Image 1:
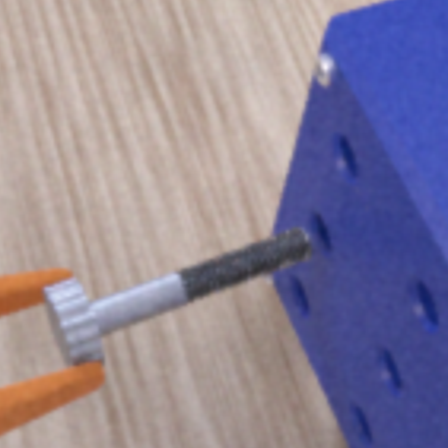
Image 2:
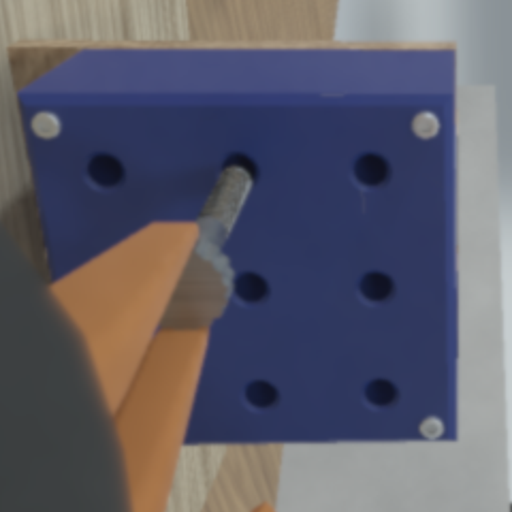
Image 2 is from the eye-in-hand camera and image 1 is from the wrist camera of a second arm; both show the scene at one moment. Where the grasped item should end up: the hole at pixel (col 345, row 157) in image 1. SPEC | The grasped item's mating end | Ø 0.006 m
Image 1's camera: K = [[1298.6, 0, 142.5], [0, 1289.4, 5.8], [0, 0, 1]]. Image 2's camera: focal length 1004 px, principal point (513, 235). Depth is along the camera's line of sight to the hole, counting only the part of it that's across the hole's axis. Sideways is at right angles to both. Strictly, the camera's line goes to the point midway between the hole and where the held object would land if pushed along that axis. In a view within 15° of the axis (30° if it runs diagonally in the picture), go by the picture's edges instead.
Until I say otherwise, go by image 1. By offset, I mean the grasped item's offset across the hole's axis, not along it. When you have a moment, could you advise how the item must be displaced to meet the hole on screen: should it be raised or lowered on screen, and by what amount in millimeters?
Raised, 10.7 mm

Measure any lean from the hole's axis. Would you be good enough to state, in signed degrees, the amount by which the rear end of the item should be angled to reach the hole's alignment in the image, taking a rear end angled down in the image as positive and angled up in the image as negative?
-1.7°

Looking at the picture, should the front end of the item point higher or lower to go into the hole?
lower

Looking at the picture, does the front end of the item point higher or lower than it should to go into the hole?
higher

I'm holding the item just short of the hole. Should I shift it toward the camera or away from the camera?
I should shift it toward the camera.

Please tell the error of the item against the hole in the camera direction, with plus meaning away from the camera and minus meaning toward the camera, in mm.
+22.8 mm
